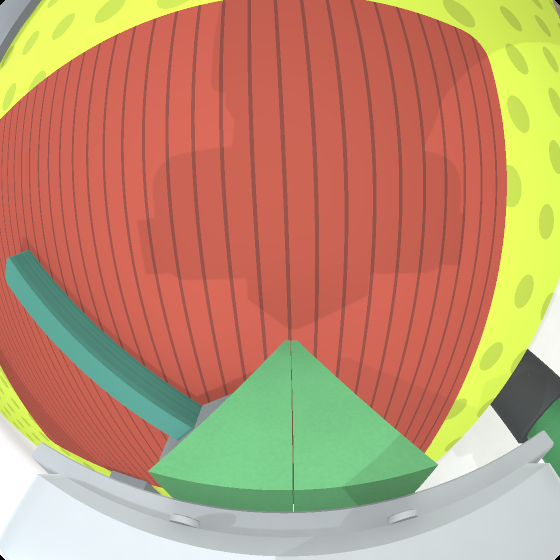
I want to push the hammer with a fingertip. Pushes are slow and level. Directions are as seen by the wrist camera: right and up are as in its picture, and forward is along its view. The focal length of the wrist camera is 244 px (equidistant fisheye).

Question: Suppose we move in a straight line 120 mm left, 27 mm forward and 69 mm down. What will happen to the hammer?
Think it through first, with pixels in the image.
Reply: The push goes from [290, 351] to [110, 422].
In the image, it goes mostly left.
The center of mass is at [191, 431]. Projected to the push's height, it's at [189, 436].
The push's line passes above the center of mass.
Pushing left, above the center of mass, turns it counterclockwise.
Answer: It slides, and turns counterclockwise by about 55° (seen from above).

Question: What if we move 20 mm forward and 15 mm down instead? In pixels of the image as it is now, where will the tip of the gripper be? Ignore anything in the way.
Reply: [288, 368]
